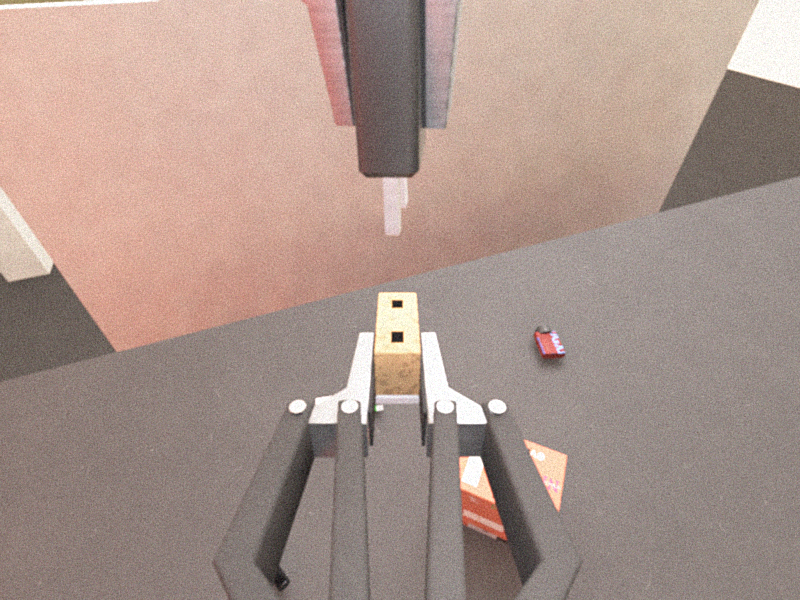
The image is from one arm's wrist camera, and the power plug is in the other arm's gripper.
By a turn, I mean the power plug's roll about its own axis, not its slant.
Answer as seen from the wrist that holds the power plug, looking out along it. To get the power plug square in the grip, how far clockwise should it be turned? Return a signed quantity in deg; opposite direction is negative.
5
